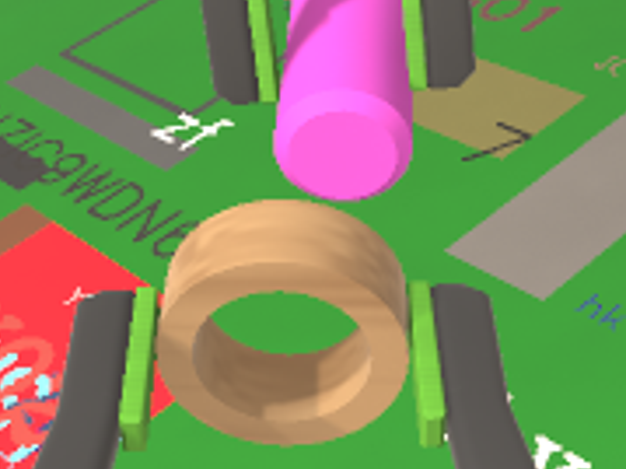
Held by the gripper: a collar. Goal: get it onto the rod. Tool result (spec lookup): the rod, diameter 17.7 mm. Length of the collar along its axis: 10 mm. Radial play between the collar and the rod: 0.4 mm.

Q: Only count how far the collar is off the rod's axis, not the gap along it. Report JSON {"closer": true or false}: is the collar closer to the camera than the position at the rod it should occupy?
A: {"closer": true}
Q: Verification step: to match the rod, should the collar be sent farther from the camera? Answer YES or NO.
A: YES
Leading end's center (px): (286,292)
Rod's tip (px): (342,156)
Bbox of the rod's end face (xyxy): [287, 111, 396, 199]
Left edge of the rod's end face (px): (287,151)
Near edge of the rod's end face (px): (346,111)
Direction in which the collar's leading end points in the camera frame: [0.05, -0.62, 0.78]
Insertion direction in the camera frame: [0.07, -0.63, 0.78]
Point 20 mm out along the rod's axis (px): (335,259)
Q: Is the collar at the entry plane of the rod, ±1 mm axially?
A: No
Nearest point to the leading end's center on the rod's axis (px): (331,316)
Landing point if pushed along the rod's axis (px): (302,134)
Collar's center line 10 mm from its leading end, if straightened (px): (279,357)
